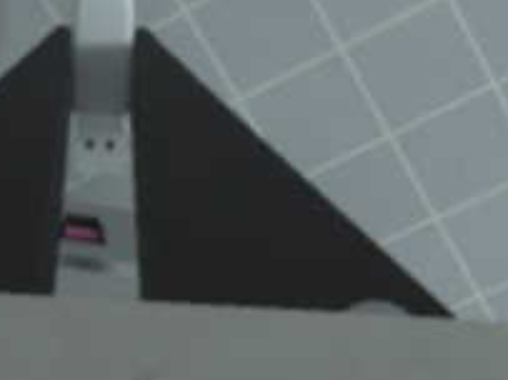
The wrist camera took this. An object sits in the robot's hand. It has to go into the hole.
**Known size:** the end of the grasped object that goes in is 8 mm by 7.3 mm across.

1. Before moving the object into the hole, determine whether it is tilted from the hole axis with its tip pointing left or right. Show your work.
Tip at [99, 163]
20 mm back along its center line: [101, 57]
If it were straight, that would be at [119, 60]
The difference has a component of 18.0 px left
At about 5.95 px/mm, that's 18.0 / 5.95 = 3.0 mm
Its tail end leans asin(3.0 / 20) = 9° that way, so its tip points right
Answer: Right
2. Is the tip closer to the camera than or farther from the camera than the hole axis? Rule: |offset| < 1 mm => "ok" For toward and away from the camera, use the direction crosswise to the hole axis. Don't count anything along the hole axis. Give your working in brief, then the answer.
Tip at [99, 163], hole at [82, 228]
Gap along the axis ≈ 18.5 mm
Pushed straight in, it lands at [82, 252]
Its miss has a component of 23.0 px closer to the camera
Scale that way ≈ 3.52 px/mm
Offset = 23.0 / 3.52 = 6.5 mm
Answer: Closer
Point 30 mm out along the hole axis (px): [109, 87]
